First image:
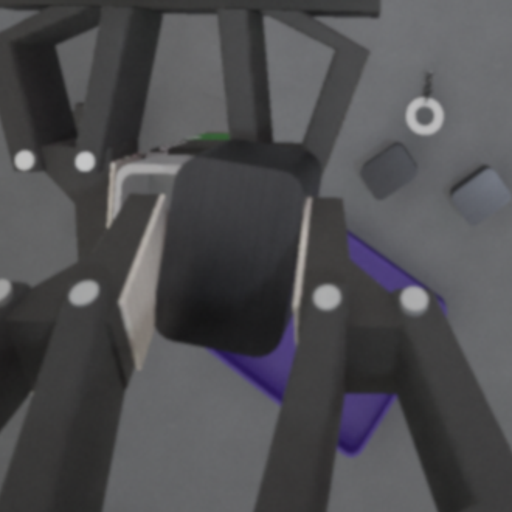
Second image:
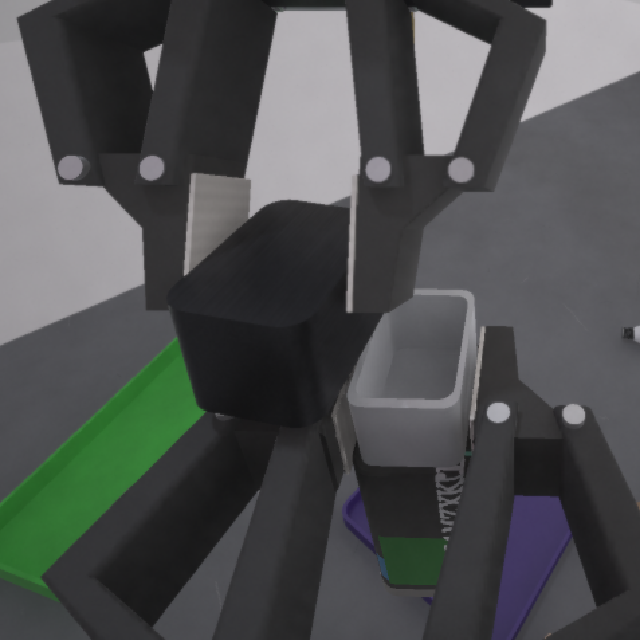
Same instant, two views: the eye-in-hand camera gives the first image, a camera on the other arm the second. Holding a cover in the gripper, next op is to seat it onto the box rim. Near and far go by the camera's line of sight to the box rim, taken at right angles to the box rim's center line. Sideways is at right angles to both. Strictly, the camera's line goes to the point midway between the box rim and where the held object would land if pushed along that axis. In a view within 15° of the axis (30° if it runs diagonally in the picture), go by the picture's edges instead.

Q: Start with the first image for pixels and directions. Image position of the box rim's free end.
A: [159, 234]
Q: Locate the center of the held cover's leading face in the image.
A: [258, 220]
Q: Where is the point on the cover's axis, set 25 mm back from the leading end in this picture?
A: [228, 255]
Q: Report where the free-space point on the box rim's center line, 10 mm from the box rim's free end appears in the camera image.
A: [145, 245]
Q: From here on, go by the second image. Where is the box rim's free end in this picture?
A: [416, 341]
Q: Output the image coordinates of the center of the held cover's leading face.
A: [300, 347]
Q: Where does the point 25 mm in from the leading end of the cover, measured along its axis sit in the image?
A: [285, 254]
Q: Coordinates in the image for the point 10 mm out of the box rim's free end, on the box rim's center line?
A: [412, 309]
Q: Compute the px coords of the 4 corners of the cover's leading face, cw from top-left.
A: [287, 283], [391, 300], [317, 434], [182, 407]
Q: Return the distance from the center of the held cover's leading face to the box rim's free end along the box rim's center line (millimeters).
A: 2.2 mm
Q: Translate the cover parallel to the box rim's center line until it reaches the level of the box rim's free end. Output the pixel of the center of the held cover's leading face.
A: [302, 354]
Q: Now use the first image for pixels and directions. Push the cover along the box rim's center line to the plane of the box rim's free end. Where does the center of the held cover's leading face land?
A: [260, 218]
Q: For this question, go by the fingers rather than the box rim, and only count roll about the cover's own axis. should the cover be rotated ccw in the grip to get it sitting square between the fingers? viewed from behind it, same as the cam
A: yes
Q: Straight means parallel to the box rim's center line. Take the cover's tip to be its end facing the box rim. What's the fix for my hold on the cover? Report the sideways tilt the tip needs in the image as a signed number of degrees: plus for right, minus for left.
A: -4°
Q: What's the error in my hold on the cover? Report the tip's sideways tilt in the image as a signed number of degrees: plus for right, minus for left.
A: 4°
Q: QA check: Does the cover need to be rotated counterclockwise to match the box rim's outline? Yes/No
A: Yes
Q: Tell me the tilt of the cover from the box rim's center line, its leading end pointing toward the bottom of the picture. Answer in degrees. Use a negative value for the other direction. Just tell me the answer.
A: -4
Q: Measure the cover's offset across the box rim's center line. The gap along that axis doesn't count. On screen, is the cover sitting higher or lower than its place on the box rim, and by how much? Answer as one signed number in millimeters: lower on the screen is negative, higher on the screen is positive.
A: +3.8 mm
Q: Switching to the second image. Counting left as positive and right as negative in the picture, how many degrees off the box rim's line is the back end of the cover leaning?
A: -5°
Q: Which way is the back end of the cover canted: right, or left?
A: It's canted right.
